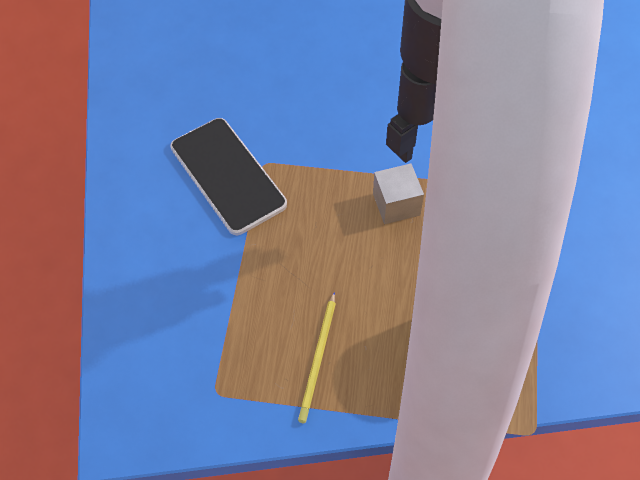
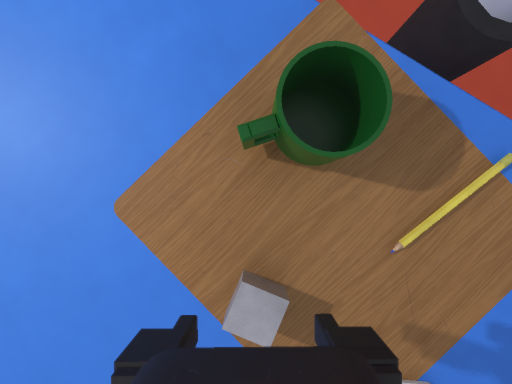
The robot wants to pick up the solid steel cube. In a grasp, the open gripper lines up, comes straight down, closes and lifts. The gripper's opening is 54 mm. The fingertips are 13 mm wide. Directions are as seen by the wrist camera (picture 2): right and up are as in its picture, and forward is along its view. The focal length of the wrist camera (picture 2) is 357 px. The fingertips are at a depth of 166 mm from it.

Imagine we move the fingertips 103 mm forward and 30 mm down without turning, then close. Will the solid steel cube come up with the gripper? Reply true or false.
false

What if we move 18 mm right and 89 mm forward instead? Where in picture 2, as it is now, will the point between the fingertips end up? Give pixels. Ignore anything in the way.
(280, 280)

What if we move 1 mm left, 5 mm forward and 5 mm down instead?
(254, 333)
